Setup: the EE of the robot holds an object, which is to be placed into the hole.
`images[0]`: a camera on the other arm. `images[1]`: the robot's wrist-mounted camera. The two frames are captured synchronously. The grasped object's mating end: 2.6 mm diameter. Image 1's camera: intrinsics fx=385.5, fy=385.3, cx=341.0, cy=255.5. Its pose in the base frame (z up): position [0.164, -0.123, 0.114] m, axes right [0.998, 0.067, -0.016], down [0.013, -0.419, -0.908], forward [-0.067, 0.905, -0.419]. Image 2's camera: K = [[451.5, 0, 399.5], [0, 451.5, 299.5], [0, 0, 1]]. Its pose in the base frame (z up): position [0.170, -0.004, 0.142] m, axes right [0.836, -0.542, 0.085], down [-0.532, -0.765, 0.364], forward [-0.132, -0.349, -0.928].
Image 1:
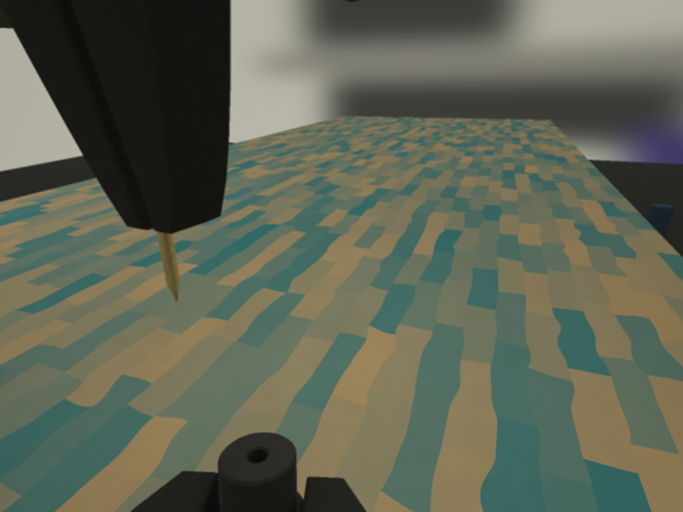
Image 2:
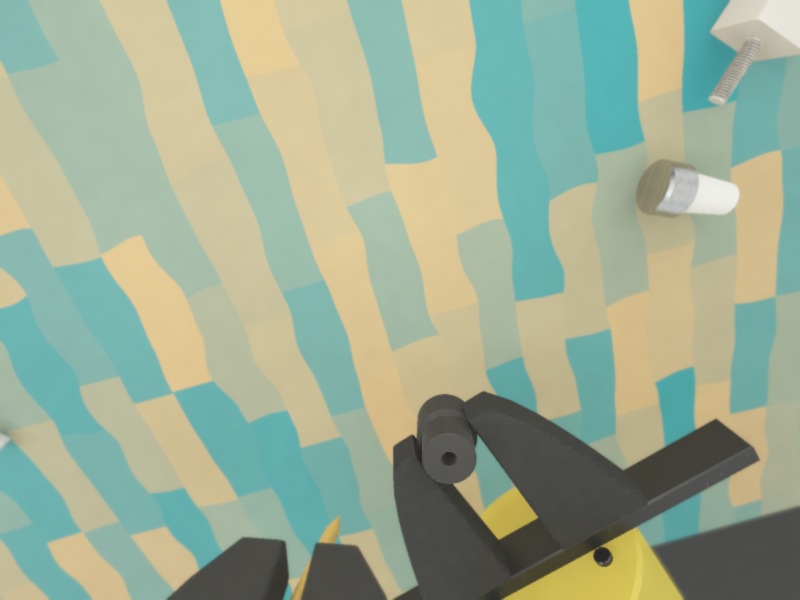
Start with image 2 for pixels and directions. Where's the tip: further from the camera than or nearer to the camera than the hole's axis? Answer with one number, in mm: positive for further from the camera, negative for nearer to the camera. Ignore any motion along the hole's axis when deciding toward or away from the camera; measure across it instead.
2.2
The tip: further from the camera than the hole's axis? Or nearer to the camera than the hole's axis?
Further
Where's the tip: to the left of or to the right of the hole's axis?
Left
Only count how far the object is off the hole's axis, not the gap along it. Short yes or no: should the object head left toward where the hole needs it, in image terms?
No
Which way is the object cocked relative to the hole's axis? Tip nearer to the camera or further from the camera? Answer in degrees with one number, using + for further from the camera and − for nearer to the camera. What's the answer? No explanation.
-3
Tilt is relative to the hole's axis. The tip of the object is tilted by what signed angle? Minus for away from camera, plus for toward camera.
+3°
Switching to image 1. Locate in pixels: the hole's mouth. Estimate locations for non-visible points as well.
(257, 454)
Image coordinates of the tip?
(176, 301)
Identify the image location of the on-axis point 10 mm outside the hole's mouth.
(256, 401)
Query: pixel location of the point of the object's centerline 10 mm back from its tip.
(167, 251)
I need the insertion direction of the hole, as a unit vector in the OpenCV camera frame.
[-0.01, 0.99, 0.17]
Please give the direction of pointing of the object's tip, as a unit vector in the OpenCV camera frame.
[0.13, 0.98, 0.12]
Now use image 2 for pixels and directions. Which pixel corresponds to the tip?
(339, 517)
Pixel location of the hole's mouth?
(449, 459)
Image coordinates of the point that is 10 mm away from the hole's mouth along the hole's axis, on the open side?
(451, 482)
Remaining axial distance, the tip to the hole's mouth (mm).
23.3 mm
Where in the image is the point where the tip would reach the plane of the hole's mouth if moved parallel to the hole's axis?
(357, 457)
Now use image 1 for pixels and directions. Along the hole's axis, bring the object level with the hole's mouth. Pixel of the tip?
(184, 410)
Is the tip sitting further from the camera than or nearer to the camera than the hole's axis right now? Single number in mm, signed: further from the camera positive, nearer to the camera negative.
18.6
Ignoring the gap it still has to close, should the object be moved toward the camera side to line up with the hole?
Yes
